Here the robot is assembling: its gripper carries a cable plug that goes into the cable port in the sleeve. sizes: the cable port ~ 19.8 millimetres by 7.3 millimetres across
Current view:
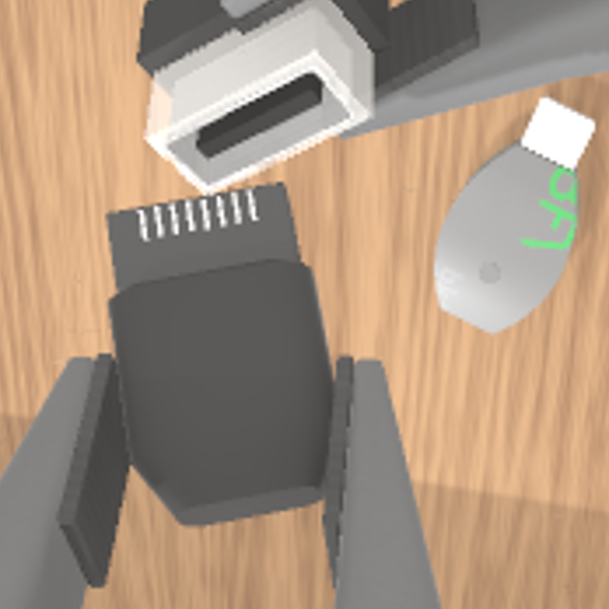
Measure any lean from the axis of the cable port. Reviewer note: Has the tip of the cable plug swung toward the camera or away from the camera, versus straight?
The tip has swung 15° toward the camera.
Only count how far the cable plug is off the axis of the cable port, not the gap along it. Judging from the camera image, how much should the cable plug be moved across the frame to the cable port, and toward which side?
5.3 mm toward the right
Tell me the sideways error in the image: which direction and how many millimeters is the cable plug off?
Left, 5.3 mm
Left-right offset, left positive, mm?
5.3 mm
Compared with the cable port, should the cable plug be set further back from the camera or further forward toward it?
Further forward
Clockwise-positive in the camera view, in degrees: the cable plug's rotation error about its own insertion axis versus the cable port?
28°
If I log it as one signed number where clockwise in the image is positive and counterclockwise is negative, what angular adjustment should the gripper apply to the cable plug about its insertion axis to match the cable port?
-28°
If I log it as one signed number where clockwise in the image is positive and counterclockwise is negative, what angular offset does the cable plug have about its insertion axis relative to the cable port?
28°
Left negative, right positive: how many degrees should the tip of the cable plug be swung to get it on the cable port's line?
13°
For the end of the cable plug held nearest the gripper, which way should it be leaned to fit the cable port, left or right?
left
